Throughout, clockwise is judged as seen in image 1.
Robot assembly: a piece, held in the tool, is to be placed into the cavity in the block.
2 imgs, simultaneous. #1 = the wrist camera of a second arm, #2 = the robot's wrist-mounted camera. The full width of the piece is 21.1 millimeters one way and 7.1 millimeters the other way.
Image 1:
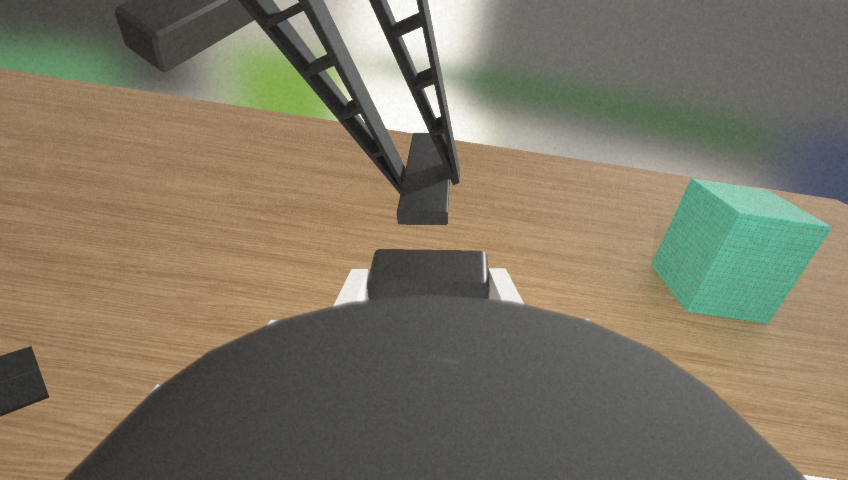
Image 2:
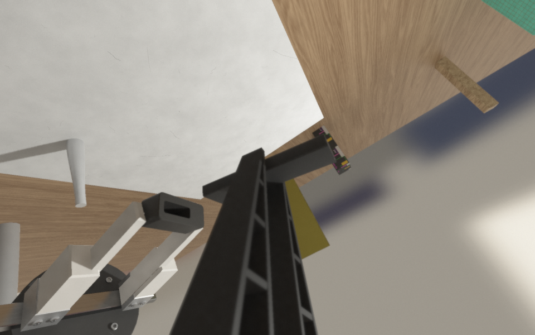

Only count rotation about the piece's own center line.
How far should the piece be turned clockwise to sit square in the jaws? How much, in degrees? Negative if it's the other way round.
-20.9
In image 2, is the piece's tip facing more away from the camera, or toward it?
away
